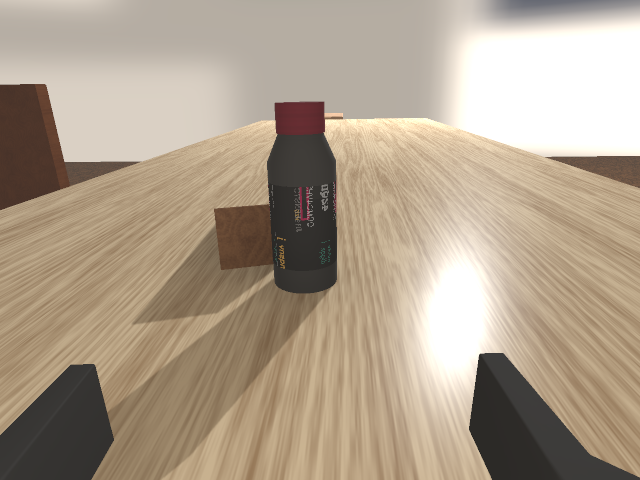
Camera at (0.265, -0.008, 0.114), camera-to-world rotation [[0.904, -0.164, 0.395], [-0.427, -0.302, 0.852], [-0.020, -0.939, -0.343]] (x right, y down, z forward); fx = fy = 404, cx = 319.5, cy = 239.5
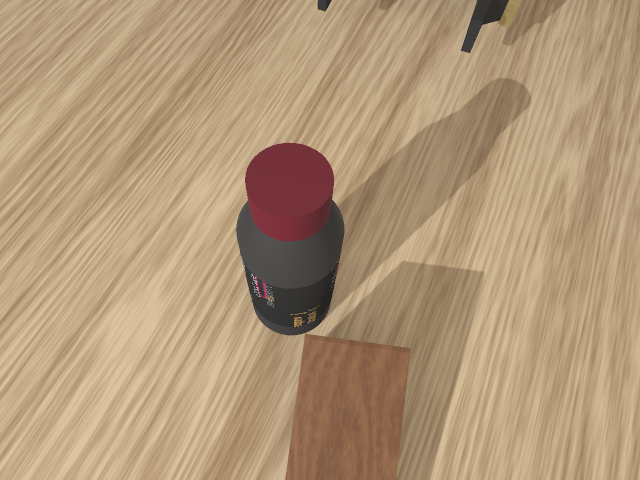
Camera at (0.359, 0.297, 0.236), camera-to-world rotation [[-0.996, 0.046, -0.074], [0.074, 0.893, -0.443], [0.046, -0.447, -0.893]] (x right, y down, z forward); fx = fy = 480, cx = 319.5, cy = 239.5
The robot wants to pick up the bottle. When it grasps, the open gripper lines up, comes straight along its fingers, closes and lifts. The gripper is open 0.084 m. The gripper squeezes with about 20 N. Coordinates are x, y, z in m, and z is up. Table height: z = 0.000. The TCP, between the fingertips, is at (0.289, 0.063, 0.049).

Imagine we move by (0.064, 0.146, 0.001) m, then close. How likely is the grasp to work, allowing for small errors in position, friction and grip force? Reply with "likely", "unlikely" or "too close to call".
too close to call

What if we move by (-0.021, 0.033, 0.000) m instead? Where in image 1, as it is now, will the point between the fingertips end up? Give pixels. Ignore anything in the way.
(174, 347)

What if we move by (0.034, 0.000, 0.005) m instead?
(412, 342)

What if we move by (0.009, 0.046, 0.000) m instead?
(264, 302)

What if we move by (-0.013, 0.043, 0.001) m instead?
(198, 318)

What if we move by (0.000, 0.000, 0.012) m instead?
(287, 354)

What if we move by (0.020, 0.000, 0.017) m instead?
(366, 312)

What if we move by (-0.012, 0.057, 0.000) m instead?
(195, 301)
